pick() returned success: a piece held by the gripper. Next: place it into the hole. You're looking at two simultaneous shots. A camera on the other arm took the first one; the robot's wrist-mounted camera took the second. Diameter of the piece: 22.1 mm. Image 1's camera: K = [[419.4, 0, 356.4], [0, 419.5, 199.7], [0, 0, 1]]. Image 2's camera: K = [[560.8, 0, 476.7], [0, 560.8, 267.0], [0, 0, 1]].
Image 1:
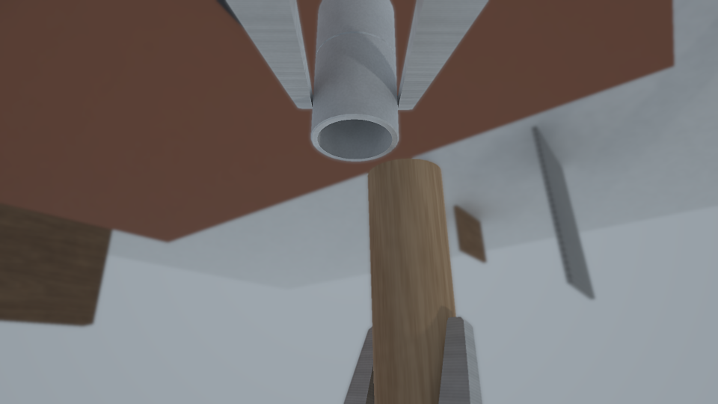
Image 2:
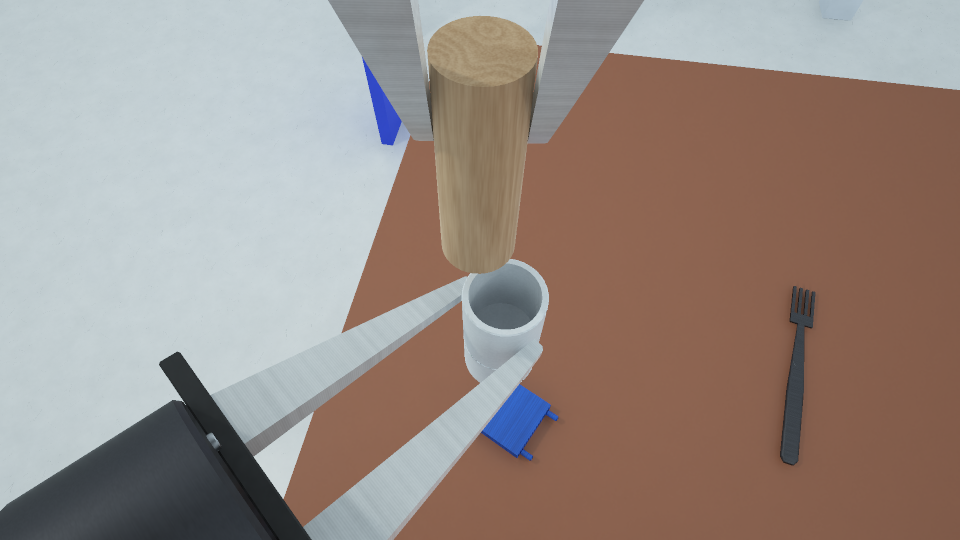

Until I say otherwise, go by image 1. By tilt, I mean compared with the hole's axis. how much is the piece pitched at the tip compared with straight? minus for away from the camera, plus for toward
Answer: +2°

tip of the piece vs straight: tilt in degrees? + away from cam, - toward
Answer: -2°

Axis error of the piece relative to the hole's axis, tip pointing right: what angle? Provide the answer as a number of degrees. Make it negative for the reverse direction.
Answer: -1

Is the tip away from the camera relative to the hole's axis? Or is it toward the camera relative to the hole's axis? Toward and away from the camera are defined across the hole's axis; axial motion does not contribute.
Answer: away

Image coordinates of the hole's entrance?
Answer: x=354, y=140

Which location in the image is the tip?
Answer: x=404, y=175

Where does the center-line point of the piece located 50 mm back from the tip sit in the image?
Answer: x=415, y=352

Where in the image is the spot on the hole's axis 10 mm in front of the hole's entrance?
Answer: x=354, y=170

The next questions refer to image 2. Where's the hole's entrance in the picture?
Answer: x=505, y=295

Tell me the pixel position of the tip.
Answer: x=478, y=242

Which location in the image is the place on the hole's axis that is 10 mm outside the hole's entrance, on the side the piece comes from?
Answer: x=506, y=279

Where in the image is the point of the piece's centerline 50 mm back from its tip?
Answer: x=481, y=116

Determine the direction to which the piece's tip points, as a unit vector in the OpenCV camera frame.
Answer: [-0.01, 0.53, 0.85]

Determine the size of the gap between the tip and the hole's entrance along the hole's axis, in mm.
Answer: 10.3 mm

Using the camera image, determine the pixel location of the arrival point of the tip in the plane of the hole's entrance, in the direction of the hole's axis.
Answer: x=478, y=259

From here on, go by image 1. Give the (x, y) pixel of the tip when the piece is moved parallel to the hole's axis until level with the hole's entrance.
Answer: x=402, y=145
